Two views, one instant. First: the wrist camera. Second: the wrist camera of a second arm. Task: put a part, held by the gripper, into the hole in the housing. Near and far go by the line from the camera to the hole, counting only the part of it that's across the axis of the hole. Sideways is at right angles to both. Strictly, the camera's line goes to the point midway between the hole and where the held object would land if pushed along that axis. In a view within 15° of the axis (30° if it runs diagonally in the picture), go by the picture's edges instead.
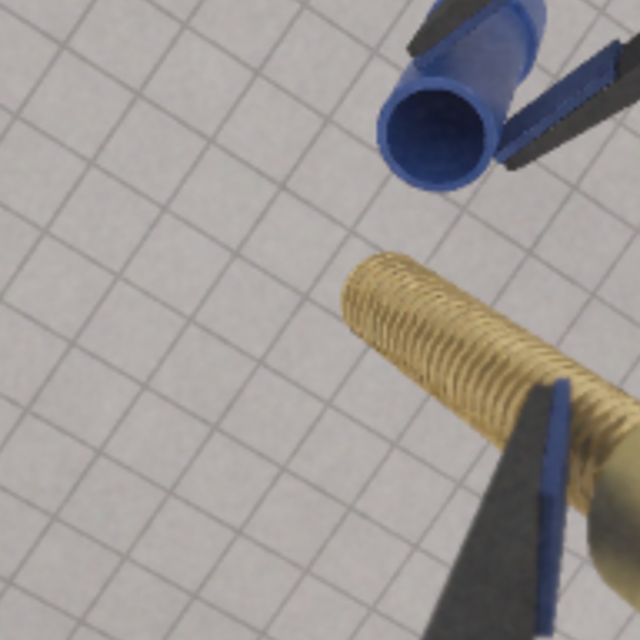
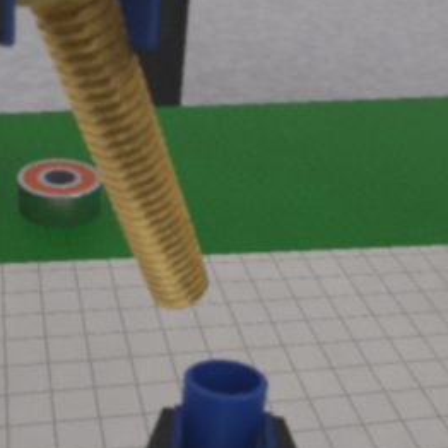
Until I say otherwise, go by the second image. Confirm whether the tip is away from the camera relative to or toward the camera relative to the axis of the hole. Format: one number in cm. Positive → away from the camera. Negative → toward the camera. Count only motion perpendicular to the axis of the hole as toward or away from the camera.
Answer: 1.51
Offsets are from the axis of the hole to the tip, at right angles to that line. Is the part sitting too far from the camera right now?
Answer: Yes
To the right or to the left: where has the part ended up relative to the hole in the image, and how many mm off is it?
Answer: To the left, 10.2 mm
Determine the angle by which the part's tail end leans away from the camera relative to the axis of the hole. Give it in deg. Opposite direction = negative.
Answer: -29.8
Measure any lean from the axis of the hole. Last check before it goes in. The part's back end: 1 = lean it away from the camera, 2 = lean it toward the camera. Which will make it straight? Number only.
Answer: 1
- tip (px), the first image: [382, 295]
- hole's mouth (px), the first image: [436, 136]
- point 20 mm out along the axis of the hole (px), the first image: [411, 190]
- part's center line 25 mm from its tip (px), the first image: [471, 358]
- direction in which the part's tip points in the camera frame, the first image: [-0.54, -0.21, 0.82]
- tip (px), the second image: [180, 287]
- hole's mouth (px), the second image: [226, 377]
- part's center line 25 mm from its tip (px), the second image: [145, 194]
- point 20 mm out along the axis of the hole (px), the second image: [237, 274]
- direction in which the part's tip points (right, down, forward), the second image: [0.21, 0.63, 0.75]
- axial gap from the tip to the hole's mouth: 1.07 cm
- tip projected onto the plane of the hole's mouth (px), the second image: [176, 337]
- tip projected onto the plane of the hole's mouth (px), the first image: [396, 262]
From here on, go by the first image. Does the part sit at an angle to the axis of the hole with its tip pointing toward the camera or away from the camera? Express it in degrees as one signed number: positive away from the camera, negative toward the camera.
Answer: 19.6
